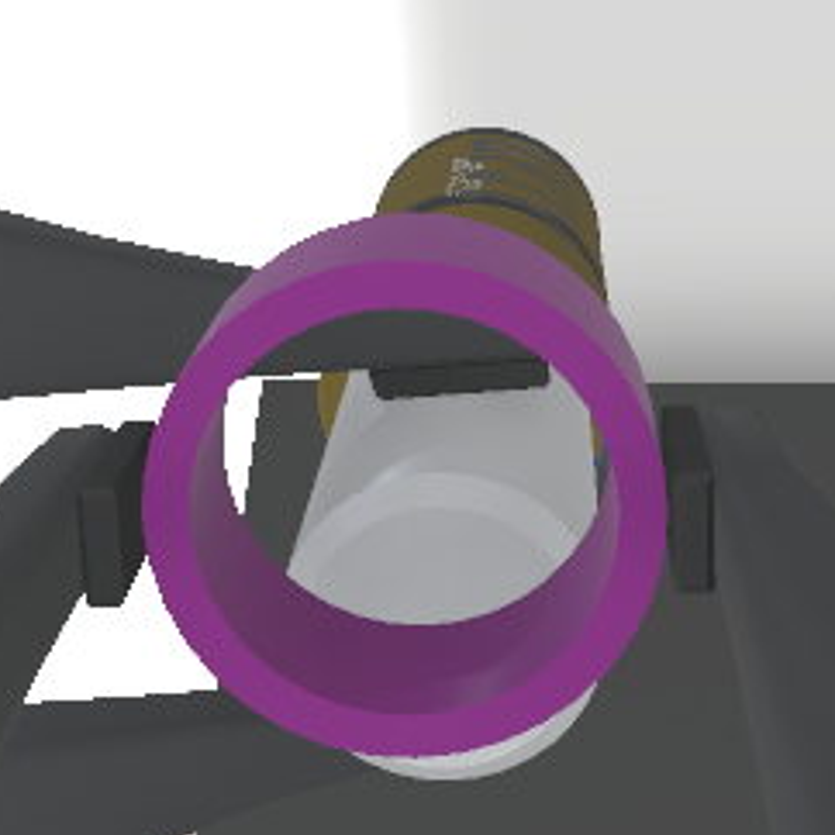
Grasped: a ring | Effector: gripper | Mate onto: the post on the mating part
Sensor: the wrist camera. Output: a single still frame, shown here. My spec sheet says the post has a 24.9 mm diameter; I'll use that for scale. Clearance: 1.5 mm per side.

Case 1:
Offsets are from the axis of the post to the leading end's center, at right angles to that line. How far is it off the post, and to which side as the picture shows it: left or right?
3.8 mm to the left
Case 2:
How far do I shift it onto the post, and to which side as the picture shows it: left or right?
3.8 mm to the right
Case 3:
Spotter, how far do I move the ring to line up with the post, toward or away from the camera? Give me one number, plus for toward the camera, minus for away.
-15.6 mm
